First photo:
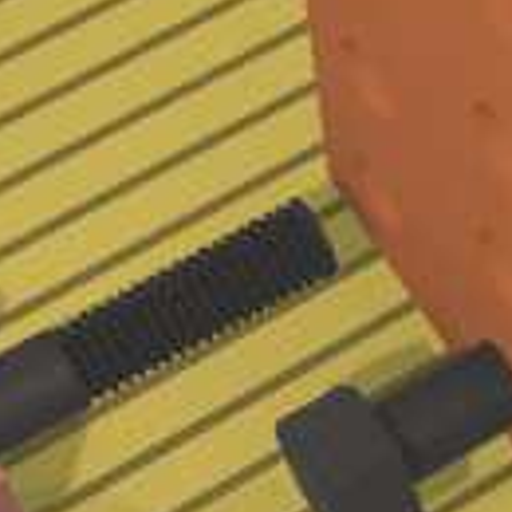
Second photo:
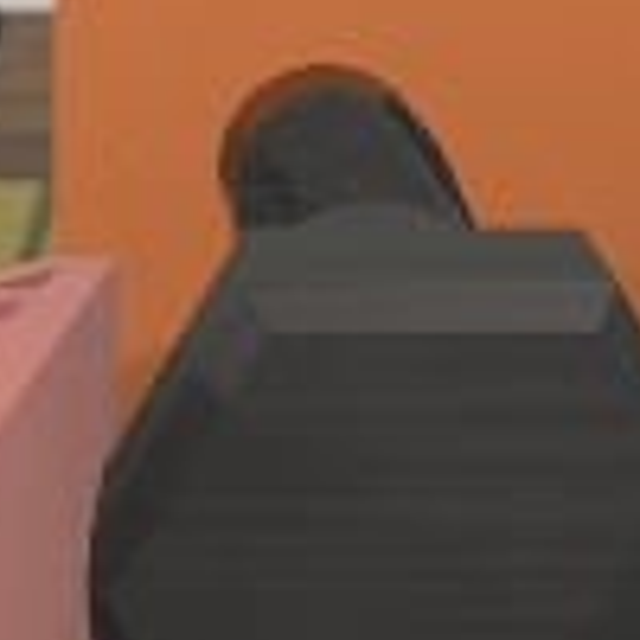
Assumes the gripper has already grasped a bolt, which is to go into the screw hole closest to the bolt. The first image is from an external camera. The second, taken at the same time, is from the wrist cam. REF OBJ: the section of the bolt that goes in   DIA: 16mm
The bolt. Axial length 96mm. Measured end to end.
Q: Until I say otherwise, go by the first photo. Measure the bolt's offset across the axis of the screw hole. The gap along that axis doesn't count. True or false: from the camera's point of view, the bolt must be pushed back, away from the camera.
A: True
